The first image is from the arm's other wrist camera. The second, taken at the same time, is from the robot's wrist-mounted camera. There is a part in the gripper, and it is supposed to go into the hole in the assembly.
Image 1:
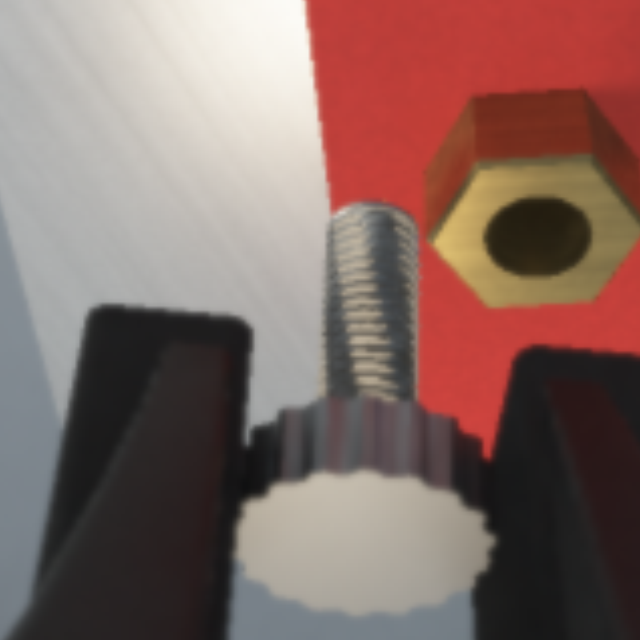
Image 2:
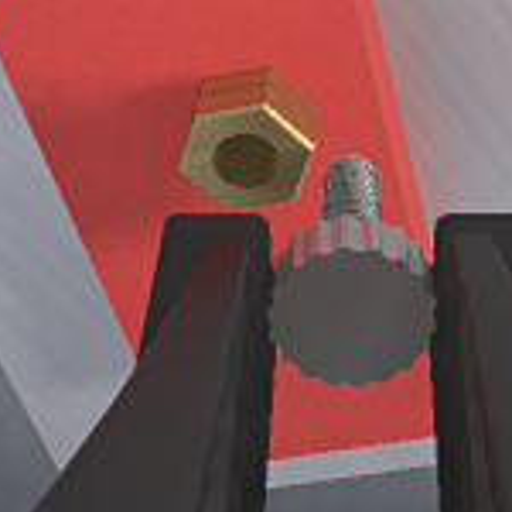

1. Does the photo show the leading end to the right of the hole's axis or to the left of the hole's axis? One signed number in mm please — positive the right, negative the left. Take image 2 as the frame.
+10.8

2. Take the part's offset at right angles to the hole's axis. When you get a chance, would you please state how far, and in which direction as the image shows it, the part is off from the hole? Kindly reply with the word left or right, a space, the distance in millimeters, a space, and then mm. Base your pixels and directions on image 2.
right 10.8 mm
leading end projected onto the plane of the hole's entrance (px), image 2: (351,168)
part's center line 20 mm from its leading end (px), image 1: (363,506)
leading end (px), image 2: (351,179)
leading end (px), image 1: (373,229)
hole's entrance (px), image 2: (246,161)

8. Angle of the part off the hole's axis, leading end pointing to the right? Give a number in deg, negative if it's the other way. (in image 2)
0
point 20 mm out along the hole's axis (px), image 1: (562,478)
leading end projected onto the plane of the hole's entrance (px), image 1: (373,210)
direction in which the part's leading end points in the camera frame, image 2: [0.00, -0.41, 0.91]
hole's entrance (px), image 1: (538,237)

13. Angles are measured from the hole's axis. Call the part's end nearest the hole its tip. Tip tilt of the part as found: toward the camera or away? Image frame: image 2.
As found, the tip is tilted 8° away from the camera.

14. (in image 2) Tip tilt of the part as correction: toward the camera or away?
As correction, the tip should be tilted 8° toward the camera.
